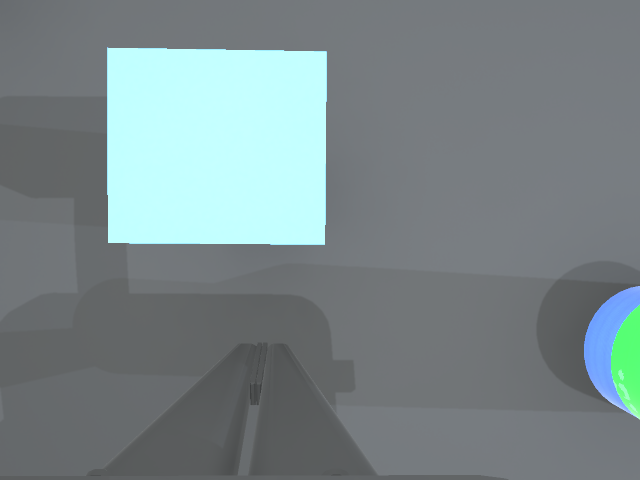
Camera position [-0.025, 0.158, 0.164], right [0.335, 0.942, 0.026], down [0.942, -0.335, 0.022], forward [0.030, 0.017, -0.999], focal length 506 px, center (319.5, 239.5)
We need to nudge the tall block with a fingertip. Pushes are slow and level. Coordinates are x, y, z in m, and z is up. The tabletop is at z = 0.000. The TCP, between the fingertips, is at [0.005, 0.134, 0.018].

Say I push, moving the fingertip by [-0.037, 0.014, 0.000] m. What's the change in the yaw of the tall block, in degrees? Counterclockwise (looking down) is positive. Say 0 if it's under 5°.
0

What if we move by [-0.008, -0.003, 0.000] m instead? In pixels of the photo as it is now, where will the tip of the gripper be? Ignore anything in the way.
[243, 330]
